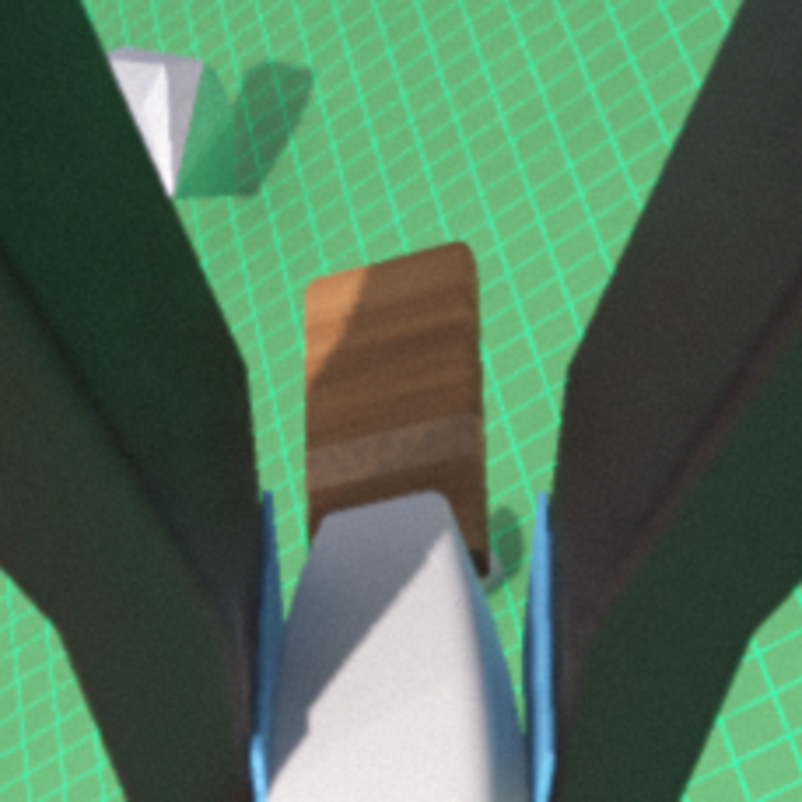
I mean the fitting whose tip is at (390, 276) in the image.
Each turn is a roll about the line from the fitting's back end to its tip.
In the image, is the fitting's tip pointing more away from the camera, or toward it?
Away
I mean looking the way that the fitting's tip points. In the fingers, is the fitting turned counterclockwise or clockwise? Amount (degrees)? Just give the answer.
Counterclockwise, 16.9°
